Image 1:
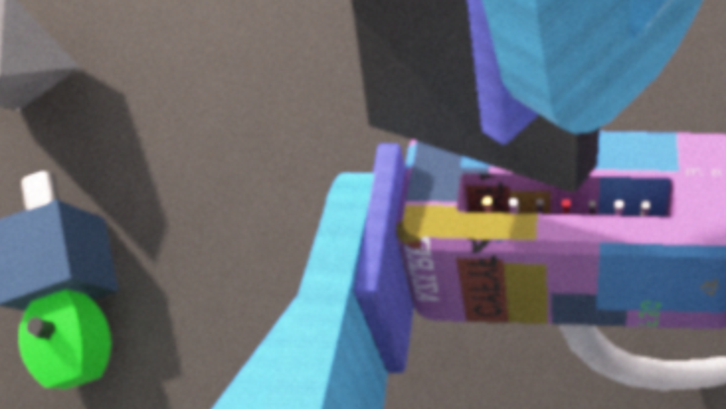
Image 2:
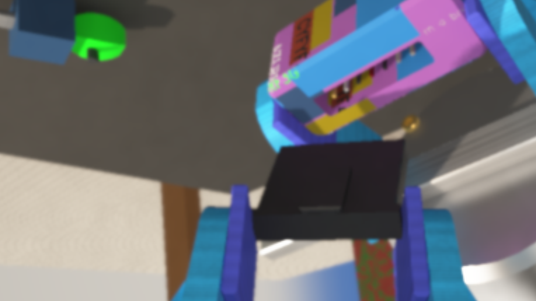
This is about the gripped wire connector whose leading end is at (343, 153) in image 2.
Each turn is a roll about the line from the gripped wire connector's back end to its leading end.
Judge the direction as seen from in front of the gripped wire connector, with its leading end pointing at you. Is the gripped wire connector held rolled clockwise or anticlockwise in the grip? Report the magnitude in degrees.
clockwise, 11.2 degrees
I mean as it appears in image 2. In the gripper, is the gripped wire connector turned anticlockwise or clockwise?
anticlockwise
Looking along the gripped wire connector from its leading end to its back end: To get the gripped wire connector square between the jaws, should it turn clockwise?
no
